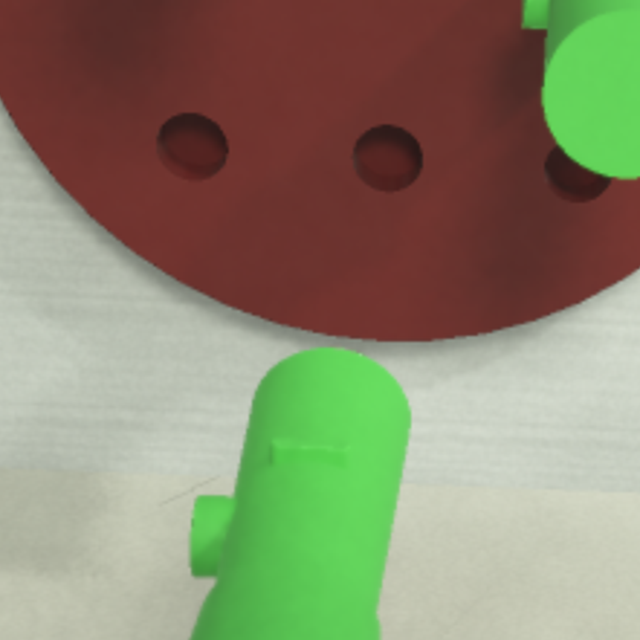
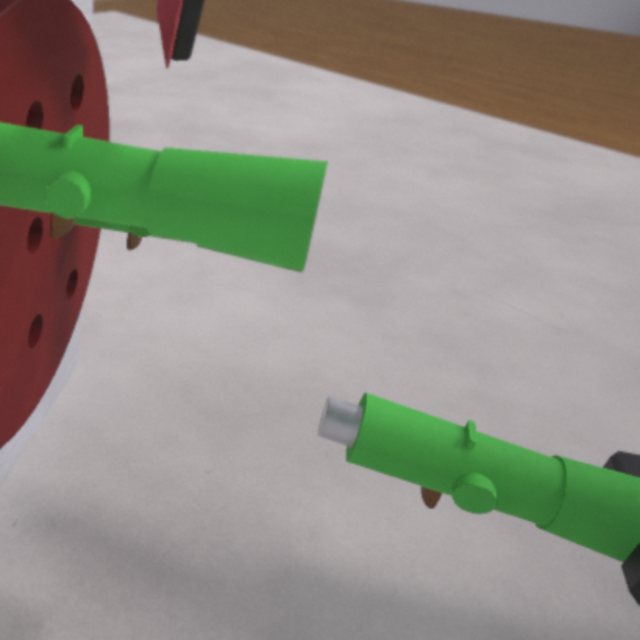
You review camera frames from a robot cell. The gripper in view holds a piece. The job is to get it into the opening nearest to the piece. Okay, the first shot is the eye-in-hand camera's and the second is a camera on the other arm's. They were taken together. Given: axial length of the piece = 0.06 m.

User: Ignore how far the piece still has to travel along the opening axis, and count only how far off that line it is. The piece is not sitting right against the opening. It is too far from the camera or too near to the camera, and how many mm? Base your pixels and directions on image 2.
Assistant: Too near to the camera, by 1.2 mm.

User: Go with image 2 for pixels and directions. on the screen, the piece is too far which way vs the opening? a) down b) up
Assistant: a

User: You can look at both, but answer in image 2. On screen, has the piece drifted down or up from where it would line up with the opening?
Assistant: Down

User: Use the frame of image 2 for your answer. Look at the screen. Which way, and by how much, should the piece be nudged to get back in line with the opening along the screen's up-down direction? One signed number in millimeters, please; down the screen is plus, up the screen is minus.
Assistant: -1.4 mm

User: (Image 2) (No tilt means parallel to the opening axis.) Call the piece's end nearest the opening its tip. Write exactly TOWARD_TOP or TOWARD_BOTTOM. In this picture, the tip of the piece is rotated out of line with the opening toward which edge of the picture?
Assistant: TOWARD_TOP

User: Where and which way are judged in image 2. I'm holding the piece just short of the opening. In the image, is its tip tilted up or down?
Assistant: Up
